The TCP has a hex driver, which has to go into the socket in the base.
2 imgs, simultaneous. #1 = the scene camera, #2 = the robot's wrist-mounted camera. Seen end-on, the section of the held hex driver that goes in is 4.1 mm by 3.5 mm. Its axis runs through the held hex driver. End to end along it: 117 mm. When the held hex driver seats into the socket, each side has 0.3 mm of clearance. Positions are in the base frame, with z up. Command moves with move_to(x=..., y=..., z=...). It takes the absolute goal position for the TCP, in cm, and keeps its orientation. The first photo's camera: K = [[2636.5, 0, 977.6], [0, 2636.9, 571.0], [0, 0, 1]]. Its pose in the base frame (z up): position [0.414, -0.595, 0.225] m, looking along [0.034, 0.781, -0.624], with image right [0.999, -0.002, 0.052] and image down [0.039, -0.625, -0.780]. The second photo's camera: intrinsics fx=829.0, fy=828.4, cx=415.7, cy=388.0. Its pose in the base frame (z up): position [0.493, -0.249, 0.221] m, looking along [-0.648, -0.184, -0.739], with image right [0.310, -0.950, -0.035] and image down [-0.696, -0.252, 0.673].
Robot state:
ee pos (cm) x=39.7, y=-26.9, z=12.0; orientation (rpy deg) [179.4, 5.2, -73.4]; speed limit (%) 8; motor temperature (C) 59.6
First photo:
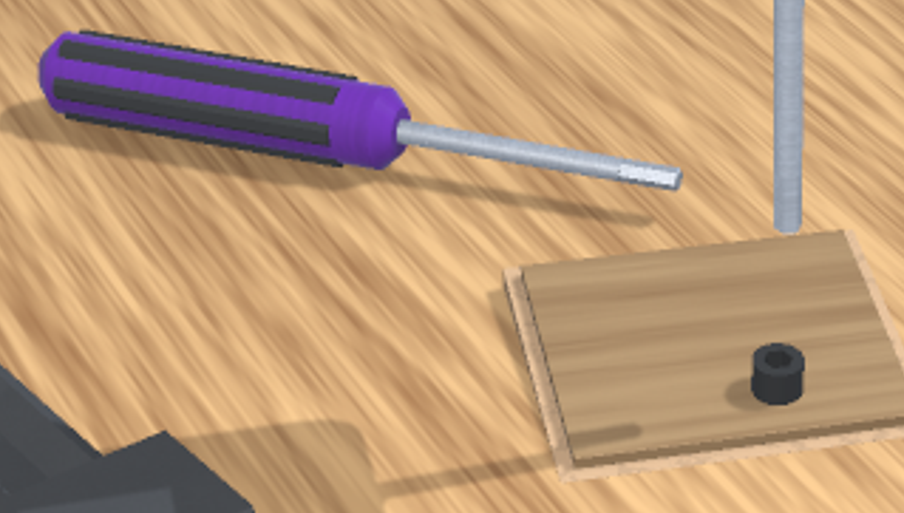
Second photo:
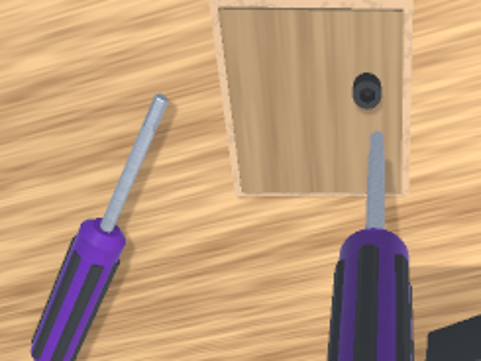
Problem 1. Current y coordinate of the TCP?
-26.9 cm
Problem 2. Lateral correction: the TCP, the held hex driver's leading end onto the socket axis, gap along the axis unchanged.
move_to(x=39.6, y=-26.7, z=12.0)
